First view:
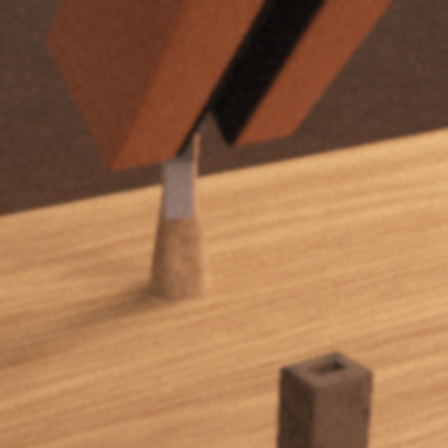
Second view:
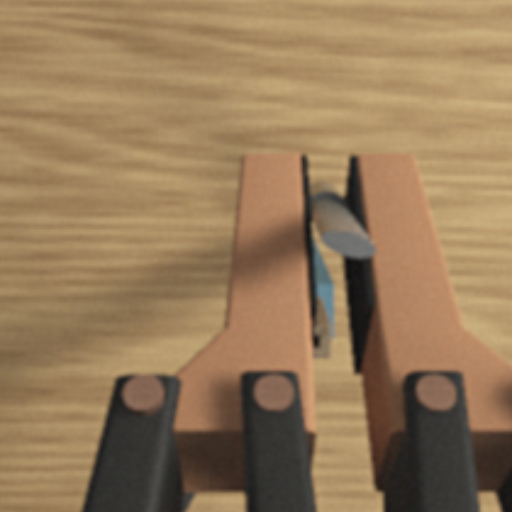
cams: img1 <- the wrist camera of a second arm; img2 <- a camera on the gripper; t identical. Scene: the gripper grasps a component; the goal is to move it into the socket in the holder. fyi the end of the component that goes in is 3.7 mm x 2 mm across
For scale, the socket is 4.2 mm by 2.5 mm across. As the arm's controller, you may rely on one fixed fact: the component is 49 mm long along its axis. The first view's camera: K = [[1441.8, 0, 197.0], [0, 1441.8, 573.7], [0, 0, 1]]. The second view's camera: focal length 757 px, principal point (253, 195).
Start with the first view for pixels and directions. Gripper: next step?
Roll the component 15° counterclockwise, as seen from its rear end. Shift the component 18.7 mm right and 26.2 mm towards the camera. Then guide it straight in.
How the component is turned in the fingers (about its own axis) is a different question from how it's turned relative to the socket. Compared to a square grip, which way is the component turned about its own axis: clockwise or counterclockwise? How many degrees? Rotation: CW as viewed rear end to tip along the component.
Unclear from this view: somewhere between 32° clockwise and 0°. I'd look again from closer, or from another side.
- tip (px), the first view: (177, 215)
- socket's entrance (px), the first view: (326, 367)
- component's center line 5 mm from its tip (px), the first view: (177, 177)
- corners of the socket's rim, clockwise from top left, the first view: (305, 368), (334, 359), (347, 367), (319, 376)
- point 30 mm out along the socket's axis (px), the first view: (342, 106)
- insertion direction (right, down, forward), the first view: [-0.01, 0.83, 0.55]
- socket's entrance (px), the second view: (309, 341)
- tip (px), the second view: (316, 189)
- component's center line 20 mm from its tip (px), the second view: (326, 206)
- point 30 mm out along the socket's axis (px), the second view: (324, 401)
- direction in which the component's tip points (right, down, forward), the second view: [0.00, -0.15, 0.99]
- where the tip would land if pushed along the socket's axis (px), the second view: (312, 183)
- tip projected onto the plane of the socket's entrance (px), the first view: (177, 278)
